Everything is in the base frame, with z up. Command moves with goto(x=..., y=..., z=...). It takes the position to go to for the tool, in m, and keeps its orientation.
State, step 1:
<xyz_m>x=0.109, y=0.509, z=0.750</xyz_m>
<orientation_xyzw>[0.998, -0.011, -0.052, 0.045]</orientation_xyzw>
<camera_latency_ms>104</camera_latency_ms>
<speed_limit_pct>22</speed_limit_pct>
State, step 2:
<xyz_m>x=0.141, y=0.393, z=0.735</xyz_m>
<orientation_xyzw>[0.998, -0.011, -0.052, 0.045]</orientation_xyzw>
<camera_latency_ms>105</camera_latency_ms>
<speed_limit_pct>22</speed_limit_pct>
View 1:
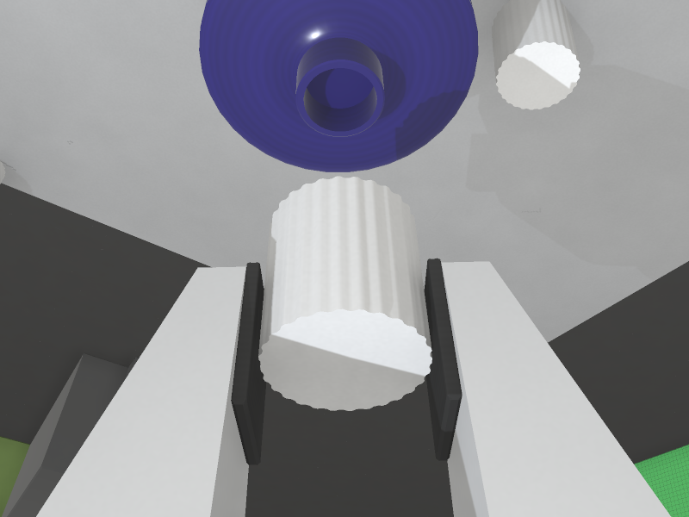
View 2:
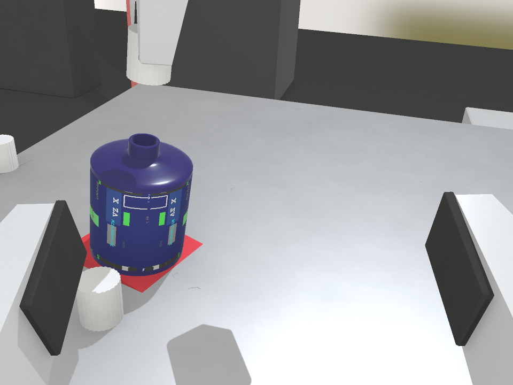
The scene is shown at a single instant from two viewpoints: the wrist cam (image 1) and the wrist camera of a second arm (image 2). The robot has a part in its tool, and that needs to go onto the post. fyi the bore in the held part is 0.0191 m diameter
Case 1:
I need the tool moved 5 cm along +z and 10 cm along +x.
goto(x=0.241, y=0.393, z=0.785)

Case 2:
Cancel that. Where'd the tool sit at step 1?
x=0.109, y=0.509, z=0.750

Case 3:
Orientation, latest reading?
[0.998, -0.011, -0.052, 0.045]
